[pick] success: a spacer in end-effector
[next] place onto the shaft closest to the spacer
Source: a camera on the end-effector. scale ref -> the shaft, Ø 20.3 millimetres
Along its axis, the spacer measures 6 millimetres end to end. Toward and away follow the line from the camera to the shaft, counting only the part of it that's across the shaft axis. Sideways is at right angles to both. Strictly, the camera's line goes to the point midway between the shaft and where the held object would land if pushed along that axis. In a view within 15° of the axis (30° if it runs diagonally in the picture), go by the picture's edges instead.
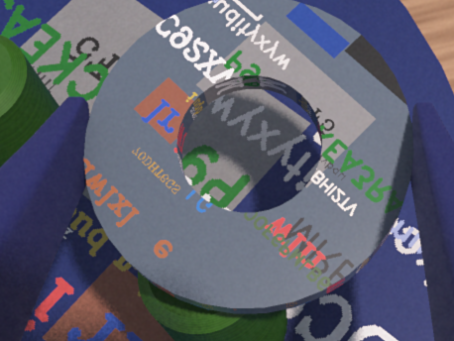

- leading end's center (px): (252, 153)
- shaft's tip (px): (199, 265)
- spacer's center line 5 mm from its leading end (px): (249, 143)
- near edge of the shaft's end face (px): (218, 312)
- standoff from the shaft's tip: 6.8 mm
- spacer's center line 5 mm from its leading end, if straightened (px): (247, 139)
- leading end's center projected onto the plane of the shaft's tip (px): (257, 171)

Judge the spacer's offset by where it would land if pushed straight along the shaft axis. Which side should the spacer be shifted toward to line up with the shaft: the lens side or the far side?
the lens side

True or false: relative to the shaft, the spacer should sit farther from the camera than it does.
False

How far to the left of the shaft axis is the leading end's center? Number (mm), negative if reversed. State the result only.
-14.4

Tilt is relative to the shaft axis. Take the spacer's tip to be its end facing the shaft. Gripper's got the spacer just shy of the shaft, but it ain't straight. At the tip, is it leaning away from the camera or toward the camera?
Away
